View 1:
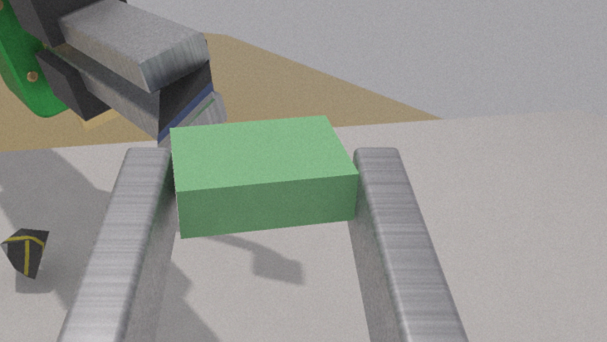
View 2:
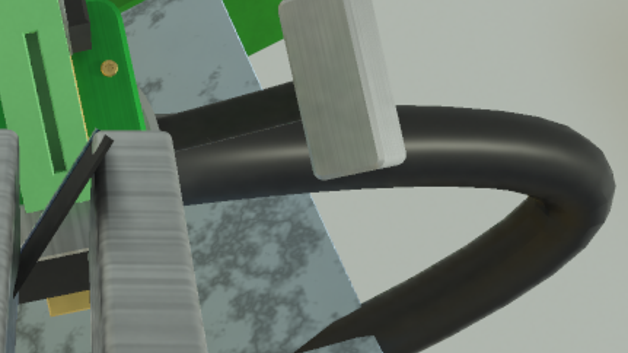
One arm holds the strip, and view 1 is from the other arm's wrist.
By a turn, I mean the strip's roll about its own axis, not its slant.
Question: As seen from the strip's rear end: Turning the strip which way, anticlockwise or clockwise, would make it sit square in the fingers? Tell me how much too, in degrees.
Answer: 32° anticlockwise

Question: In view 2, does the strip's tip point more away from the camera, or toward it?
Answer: away
